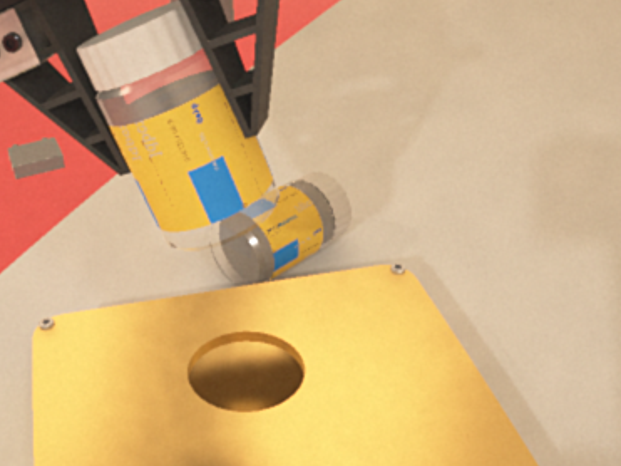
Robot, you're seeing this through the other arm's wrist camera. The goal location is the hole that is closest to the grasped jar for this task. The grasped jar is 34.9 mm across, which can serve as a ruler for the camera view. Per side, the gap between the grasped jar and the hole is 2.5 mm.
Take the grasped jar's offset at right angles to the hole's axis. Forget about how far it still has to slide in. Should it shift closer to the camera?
No
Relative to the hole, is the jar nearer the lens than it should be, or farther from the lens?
Nearer
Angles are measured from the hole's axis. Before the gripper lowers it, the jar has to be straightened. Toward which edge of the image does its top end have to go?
Right
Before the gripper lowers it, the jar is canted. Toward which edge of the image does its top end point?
Left
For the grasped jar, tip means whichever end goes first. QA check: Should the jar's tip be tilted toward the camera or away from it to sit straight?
The tip should be tilted 8° away from the camera.
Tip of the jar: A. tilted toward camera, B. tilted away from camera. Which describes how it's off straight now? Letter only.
A
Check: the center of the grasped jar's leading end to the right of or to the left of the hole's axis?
Left
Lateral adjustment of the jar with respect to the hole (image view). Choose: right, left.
Right
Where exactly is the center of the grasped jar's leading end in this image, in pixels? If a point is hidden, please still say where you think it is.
(223, 220)
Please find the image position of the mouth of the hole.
(246, 369)
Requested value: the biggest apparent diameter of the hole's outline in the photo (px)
118 px
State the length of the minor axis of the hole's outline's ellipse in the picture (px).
80 px
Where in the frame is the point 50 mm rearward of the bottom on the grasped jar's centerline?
(151, 58)
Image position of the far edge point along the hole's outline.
(244, 331)
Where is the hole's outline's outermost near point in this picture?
(248, 412)
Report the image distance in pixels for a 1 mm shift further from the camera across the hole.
2.0
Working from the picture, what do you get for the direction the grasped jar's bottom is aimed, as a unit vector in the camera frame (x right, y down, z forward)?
[0.38, 0.81, 0.46]
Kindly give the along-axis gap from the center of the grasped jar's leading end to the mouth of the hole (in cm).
6.20 cm
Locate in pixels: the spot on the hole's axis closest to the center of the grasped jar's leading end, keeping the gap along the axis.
(241, 210)
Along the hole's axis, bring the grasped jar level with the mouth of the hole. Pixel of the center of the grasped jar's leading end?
(231, 380)
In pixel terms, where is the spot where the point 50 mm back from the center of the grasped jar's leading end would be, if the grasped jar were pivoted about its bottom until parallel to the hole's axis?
(215, 50)
